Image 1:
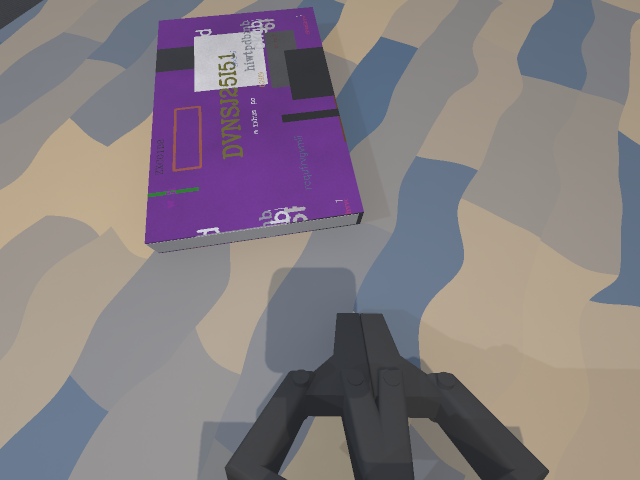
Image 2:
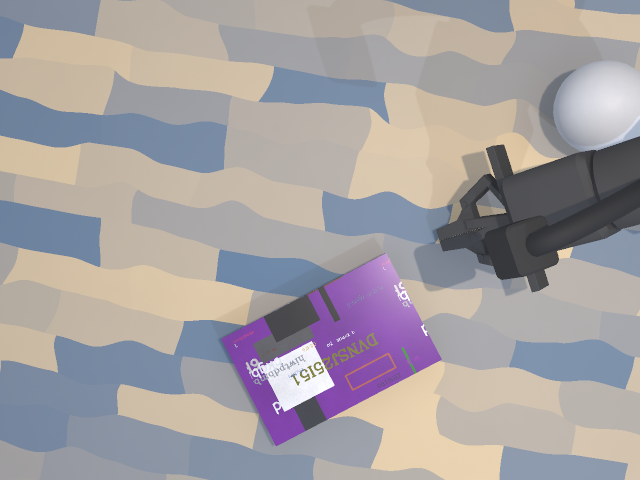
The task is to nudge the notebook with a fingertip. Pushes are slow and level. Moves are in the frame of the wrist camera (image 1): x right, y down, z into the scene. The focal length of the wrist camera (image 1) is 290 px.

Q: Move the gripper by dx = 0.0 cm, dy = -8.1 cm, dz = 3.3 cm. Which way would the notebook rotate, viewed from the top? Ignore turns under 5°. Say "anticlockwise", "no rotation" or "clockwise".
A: anticlockwise
